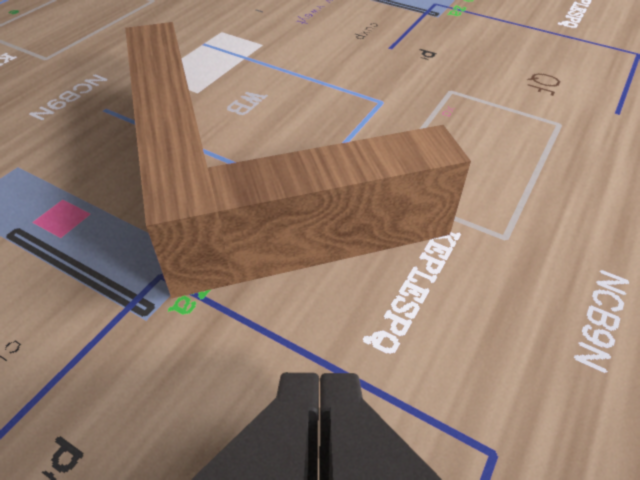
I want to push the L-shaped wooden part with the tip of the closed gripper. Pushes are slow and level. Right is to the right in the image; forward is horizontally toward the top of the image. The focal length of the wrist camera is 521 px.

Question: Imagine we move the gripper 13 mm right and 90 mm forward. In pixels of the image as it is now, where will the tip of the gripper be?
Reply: [356, 167]

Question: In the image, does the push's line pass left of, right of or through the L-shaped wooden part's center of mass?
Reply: Right of it

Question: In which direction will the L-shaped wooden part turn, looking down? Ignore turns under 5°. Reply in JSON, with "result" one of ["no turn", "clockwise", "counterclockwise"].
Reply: {"result": "counterclockwise"}
